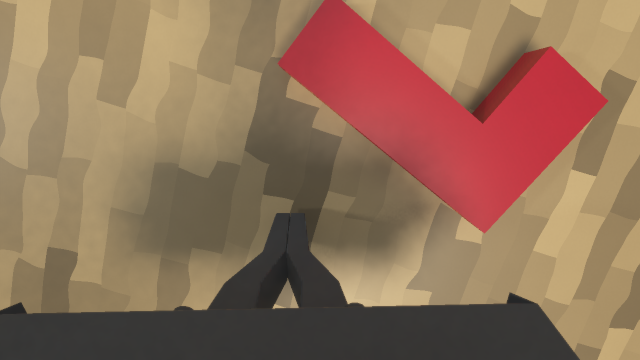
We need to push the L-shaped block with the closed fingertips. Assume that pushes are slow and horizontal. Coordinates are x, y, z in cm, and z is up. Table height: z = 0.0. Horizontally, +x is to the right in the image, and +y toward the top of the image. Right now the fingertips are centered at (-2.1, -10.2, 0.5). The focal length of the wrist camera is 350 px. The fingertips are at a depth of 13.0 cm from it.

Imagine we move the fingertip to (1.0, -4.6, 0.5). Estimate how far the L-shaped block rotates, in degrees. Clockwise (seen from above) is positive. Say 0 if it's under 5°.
28
